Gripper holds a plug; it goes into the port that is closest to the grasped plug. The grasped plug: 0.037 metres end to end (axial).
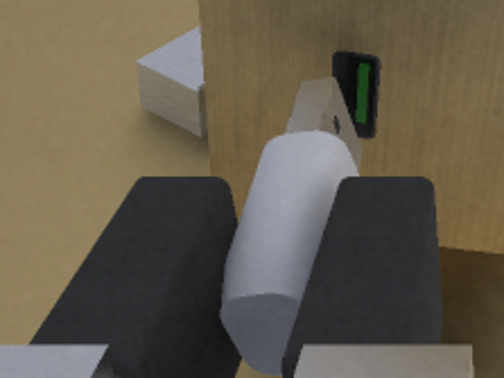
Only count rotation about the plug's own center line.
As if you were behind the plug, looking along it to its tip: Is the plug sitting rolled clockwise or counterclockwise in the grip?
Counterclockwise

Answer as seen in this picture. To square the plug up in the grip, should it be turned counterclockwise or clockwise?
Clockwise

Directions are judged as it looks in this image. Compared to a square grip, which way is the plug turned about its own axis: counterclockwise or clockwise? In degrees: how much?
10 deg counterclockwise
